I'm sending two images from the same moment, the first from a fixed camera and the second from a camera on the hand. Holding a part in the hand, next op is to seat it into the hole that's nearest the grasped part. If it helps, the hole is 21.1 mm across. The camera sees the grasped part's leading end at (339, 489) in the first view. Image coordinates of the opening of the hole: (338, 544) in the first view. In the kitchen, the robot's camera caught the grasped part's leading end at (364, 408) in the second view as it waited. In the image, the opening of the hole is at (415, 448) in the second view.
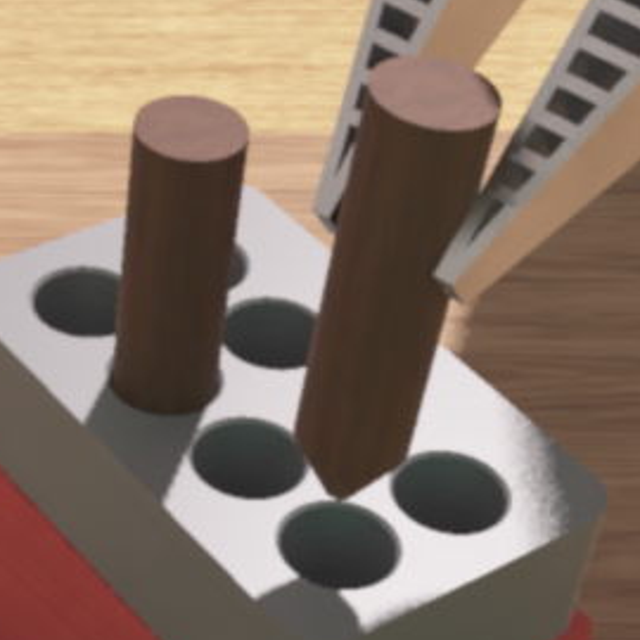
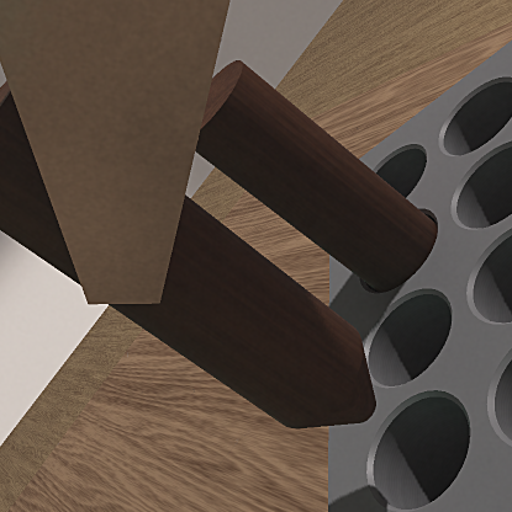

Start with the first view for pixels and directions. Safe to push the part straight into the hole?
No. Tilt the part's back end 2 degrees left, pivoting on its leading end. Shift the part 1.8 mm right and 0.7 mm to the near side. Then slide it straight in.
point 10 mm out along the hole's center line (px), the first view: (346, 503)
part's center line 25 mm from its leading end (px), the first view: (366, 377)
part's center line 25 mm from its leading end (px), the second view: (260, 332)
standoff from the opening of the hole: 12.1 mm
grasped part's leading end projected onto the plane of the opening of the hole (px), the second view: (411, 442)
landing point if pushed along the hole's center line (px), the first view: (329, 539)
